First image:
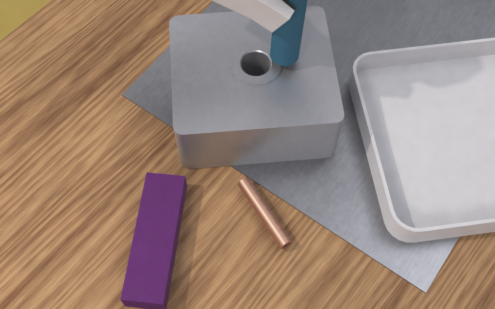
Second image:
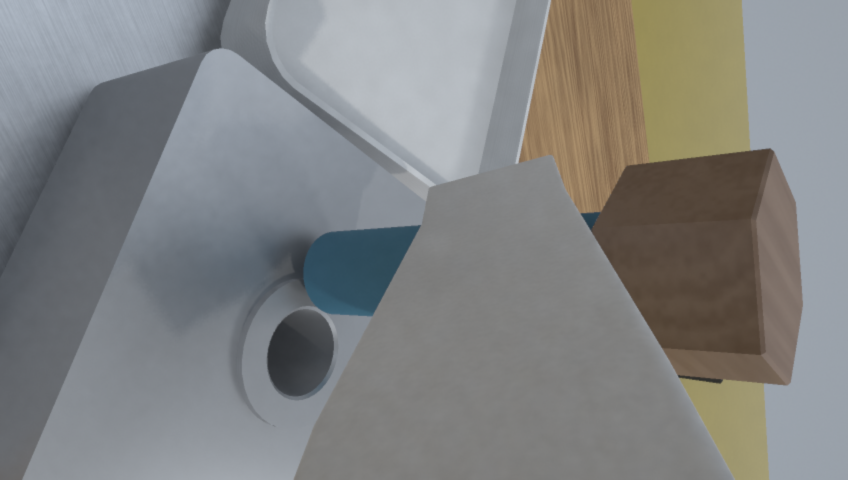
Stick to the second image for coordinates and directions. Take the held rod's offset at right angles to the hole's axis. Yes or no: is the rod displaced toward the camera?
No
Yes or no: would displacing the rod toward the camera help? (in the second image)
Yes
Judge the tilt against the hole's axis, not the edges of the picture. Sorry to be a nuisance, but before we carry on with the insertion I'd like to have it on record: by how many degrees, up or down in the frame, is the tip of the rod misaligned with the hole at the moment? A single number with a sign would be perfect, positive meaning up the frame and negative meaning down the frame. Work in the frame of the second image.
-3°
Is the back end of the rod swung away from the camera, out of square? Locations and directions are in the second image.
No
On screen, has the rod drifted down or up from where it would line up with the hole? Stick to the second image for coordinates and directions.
Up
